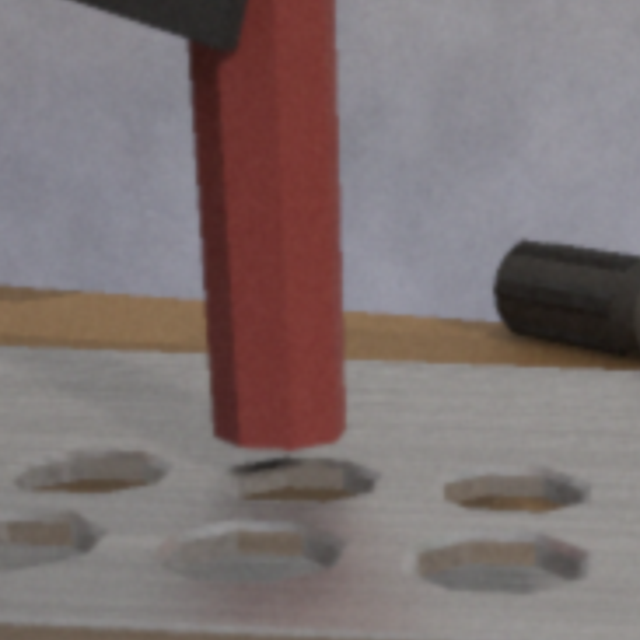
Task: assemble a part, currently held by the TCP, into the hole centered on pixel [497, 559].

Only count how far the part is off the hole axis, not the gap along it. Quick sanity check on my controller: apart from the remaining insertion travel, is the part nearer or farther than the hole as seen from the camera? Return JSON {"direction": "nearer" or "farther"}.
{"direction": "farther"}
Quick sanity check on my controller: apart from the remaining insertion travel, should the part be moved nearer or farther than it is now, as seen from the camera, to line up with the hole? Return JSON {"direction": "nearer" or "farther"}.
{"direction": "nearer"}
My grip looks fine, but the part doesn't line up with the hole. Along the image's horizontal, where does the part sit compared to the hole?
To the left of it.
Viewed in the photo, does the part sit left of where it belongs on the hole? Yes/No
Yes
